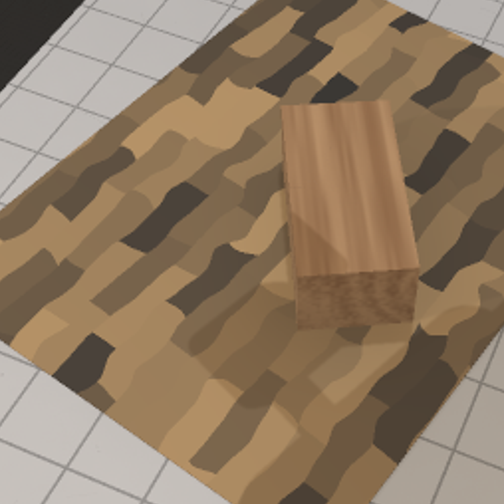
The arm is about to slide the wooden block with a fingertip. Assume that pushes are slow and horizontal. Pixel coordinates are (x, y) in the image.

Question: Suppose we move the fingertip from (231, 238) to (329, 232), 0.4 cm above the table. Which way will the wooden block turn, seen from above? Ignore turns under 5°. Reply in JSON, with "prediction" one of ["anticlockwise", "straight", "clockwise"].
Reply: {"prediction": "straight"}

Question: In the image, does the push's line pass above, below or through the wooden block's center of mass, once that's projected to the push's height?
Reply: Through it

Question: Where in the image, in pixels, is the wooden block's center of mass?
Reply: (345, 211)

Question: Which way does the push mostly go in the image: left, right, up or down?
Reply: right
